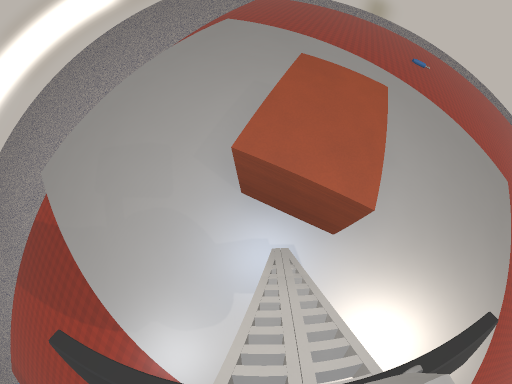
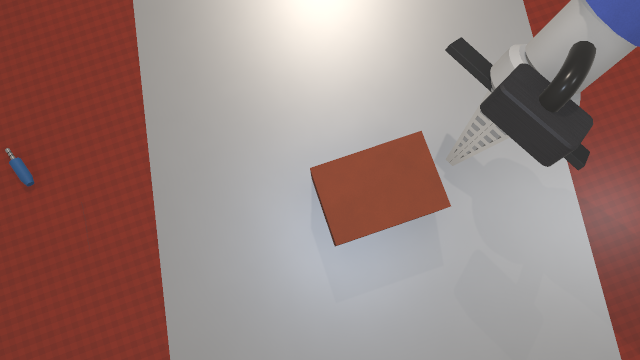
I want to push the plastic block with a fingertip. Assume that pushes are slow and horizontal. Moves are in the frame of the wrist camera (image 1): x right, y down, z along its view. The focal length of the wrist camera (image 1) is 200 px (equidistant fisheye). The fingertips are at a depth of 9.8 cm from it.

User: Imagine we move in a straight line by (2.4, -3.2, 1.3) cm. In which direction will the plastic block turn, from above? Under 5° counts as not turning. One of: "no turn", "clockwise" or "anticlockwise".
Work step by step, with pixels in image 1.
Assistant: The push goes from (279, 253) to (319, 190).
In image 1, it goes mostly up.
The center of mass is at (321, 134). Projected to the push's height, it's at (316, 145).
The push's line passes right of the center of mass.
Pushing up, right of the center of mass, turns it counterclockwise.
Answer: anticlockwise

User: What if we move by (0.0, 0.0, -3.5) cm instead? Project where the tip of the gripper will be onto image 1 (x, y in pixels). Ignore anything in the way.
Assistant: (291, 283)

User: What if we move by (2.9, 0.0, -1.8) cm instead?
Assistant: (348, 261)

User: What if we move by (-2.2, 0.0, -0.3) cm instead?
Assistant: (236, 255)

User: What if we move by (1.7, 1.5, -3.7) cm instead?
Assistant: (332, 316)

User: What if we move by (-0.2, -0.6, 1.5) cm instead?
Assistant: (273, 235)
